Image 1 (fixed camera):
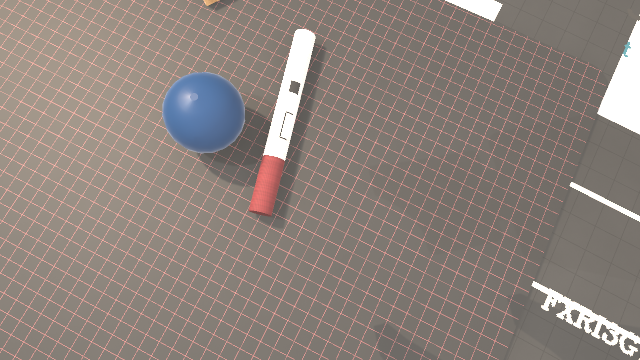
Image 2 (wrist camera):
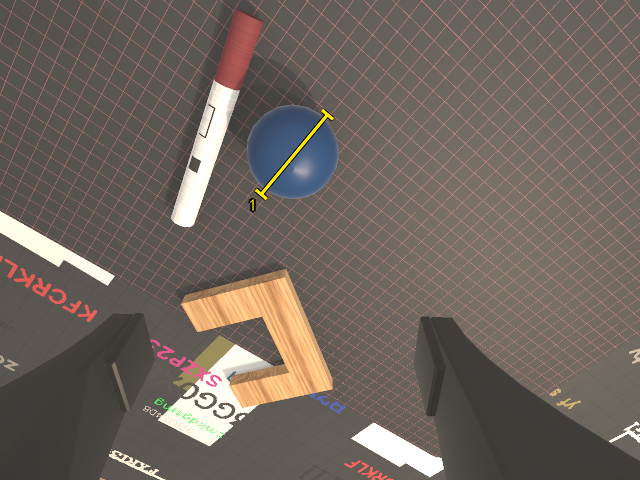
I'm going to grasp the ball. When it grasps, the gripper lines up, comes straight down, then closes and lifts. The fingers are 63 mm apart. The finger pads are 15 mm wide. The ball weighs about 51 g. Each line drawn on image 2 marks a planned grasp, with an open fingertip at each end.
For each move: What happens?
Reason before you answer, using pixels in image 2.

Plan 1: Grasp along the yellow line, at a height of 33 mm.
Open fingertips: (261, 194) and (327, 114)
Way in: clear.
The fingers overlap it by 22 mm from their tips.
Width at the pads: 52 mm
Once gripped, the pads press on it about 10° from head-on.
Weight: about 51 g
Center of mass: (292, 152), 1 mm horizontally from the middle of where it's gripped
The pads can hold that.
Answer: It's held firmly, and lifts cleanly.
